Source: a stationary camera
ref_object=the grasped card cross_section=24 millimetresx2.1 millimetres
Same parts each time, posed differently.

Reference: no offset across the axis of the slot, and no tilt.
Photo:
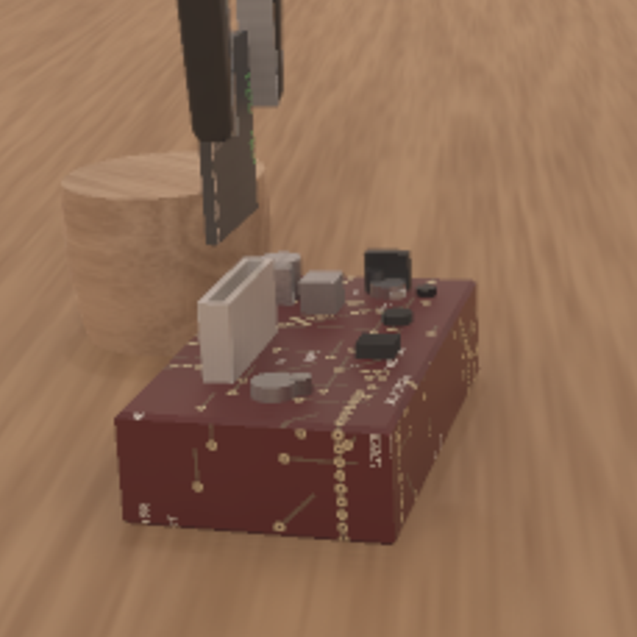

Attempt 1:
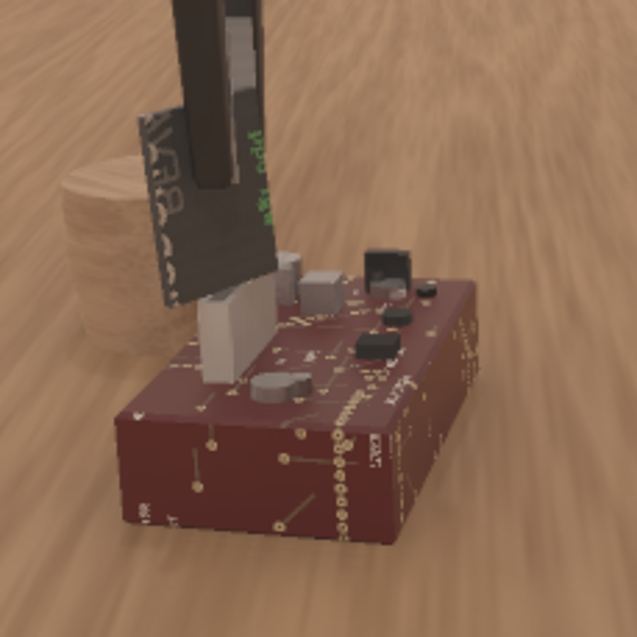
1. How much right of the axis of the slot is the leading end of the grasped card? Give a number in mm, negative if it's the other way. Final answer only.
-2.4
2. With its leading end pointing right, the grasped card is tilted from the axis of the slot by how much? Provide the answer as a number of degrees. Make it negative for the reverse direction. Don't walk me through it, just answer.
+4
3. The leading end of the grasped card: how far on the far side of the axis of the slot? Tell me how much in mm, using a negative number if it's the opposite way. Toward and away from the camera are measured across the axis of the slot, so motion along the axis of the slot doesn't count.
-9.2
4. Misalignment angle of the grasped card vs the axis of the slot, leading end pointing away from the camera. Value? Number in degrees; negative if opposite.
-1
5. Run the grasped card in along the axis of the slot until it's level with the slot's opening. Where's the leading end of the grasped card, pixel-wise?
x=223, y=296
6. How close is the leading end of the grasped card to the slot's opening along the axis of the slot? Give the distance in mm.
1.4 mm

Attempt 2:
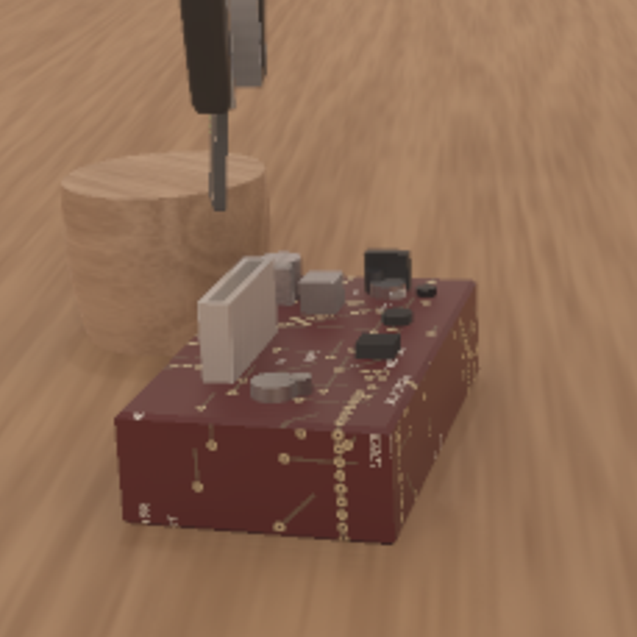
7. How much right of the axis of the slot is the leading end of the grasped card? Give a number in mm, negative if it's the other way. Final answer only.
-2.5
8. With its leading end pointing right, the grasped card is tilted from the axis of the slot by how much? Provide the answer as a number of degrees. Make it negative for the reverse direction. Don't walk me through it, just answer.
-5
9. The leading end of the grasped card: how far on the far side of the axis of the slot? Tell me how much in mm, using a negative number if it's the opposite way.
+1.0
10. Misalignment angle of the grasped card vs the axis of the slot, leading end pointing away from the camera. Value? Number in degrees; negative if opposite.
-8
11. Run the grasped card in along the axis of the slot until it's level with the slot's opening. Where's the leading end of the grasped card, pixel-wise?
x=222, y=279
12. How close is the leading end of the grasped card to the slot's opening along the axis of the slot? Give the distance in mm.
13.6 mm

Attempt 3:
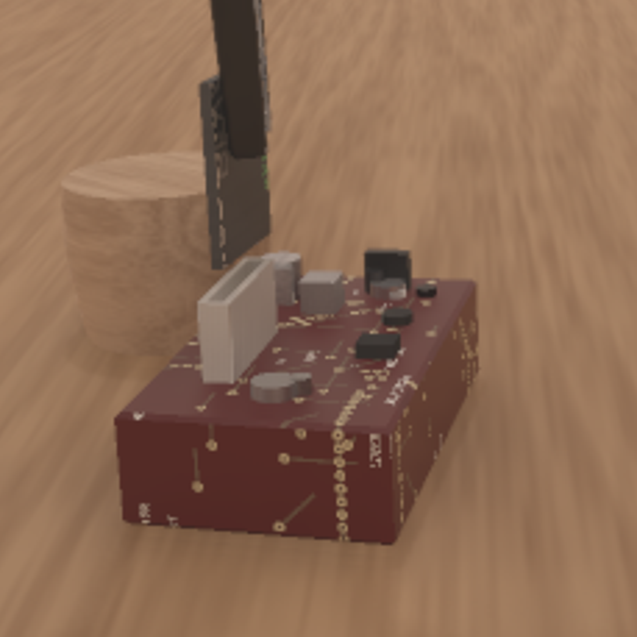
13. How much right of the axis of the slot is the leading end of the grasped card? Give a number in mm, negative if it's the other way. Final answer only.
+1.4
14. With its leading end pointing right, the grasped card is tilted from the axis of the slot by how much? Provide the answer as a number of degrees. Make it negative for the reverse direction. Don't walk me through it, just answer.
0
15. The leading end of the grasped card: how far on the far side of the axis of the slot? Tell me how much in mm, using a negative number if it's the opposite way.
+3.8
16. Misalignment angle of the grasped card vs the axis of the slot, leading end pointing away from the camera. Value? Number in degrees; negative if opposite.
0
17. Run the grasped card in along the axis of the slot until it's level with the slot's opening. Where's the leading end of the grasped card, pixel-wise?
x=244, y=273
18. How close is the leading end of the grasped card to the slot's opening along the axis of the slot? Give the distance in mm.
4.0 mm

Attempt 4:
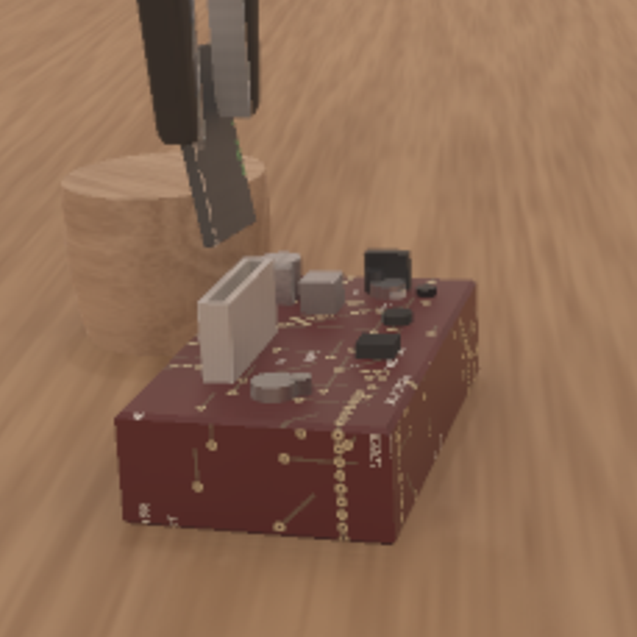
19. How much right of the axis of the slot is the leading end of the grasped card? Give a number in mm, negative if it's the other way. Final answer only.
-0.3
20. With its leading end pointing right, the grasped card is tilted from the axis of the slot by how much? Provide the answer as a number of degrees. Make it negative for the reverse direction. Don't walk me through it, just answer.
+9
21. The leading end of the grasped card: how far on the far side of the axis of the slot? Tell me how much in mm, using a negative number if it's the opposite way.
-6.6
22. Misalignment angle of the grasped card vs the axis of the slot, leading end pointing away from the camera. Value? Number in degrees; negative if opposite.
-9
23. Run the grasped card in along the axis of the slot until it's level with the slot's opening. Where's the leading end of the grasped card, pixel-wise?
x=235, y=291
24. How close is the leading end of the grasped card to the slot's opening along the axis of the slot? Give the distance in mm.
9.9 mm

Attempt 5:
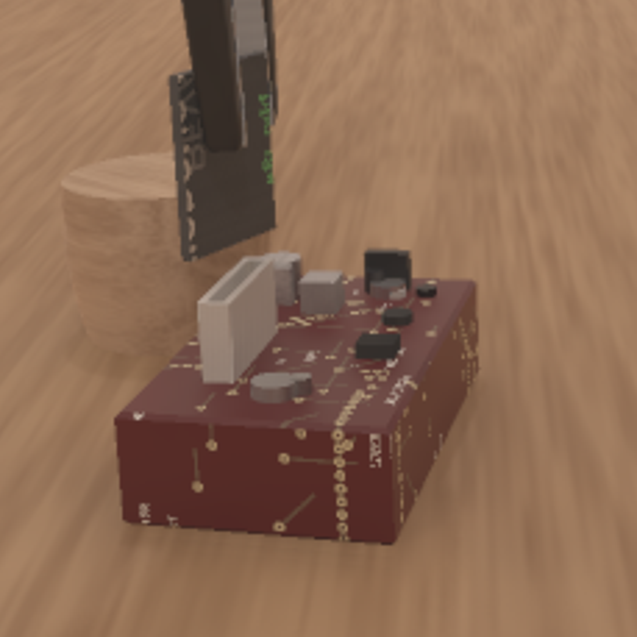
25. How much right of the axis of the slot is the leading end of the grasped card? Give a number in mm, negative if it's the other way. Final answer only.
-0.7
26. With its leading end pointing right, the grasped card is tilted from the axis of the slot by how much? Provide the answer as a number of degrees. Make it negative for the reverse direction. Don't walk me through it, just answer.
0
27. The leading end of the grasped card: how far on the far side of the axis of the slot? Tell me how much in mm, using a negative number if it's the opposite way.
+4.2
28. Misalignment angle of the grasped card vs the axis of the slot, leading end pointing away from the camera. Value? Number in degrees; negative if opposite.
0
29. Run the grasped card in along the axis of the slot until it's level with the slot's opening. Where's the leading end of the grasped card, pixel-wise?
x=232, y=273
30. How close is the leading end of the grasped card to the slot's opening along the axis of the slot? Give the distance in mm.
5.3 mm

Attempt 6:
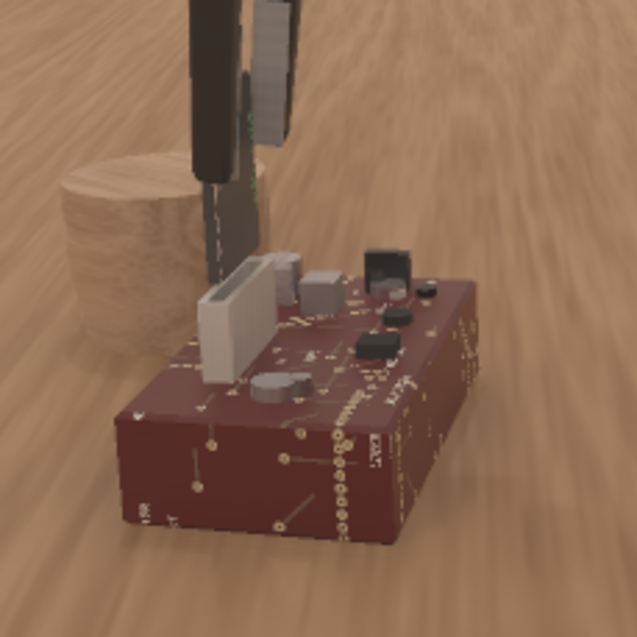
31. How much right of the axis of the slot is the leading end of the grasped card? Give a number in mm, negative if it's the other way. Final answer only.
-0.1
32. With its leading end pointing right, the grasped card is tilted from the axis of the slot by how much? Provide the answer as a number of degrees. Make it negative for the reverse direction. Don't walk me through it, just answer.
0
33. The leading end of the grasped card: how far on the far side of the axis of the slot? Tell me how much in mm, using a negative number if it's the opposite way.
+0.1
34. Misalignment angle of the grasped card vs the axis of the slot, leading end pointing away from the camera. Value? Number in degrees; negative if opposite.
0
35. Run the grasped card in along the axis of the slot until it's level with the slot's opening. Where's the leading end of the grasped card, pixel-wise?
x=236, y=279
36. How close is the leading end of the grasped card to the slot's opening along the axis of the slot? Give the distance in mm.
2.6 mm

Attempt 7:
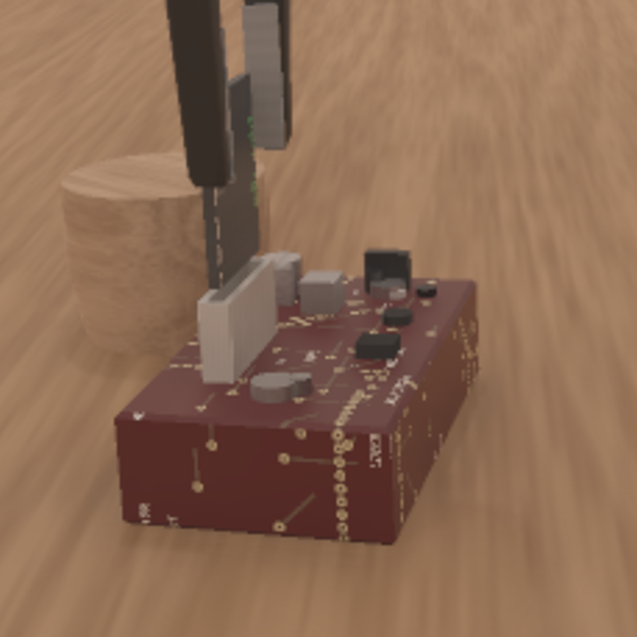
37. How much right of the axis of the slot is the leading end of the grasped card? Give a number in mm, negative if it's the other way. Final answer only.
-0.1
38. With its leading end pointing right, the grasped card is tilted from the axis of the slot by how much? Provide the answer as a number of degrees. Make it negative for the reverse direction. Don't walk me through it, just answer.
0
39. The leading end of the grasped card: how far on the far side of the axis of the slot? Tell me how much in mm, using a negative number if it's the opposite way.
0.0
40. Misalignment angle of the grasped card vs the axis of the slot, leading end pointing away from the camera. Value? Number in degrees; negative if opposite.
0
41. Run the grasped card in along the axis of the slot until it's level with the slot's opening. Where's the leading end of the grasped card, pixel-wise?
x=236, y=280
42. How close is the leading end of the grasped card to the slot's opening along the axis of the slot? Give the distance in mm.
1.9 mm
